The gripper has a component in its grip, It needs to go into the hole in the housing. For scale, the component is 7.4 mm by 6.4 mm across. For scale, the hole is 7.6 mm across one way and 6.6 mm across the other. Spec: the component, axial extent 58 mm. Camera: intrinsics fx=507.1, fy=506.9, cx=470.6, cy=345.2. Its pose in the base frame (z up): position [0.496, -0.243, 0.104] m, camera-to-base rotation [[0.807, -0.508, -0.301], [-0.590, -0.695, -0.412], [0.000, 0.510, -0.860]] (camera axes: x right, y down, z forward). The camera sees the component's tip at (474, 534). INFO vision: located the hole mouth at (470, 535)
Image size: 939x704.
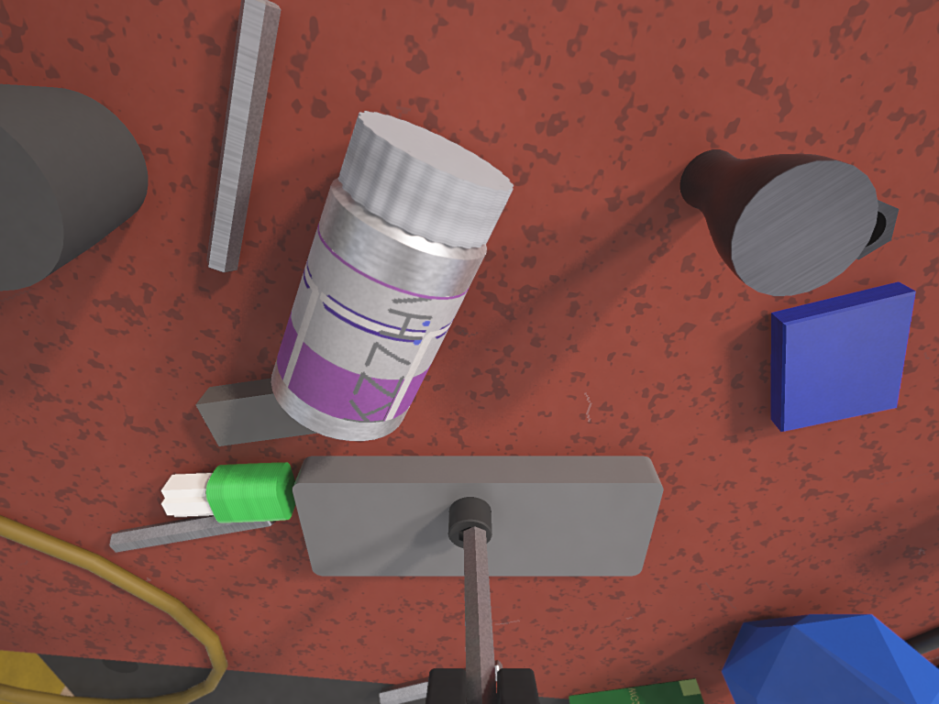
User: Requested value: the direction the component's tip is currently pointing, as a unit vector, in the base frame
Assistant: [-0.05, -0.02, -1.00]
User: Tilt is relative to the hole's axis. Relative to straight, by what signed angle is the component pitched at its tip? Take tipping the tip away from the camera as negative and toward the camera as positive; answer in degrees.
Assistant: -3°
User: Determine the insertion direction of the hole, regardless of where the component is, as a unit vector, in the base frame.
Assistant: [0.00, 0.00, -1.00]
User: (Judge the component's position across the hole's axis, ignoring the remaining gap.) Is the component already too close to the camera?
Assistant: Yes
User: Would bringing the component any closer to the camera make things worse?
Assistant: Yes
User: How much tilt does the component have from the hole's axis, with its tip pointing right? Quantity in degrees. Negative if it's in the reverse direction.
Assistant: -2
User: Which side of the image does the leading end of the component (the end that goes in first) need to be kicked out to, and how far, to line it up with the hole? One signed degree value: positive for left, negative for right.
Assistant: -2°
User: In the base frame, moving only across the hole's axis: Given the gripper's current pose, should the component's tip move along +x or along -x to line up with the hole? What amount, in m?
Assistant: -x, 0.0025 m
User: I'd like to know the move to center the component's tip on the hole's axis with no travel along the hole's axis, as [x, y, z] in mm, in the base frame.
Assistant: [-2.5, -1.3, 0.0]
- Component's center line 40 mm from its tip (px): (480, 679)
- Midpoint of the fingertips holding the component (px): (481, 690)
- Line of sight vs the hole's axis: 51°
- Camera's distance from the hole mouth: 15.9 cm
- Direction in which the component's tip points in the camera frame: [-0.03, -0.47, 0.88]
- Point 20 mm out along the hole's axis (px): (470, 599)
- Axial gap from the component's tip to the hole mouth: 0.0016 m
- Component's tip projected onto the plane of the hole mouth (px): (474, 529)
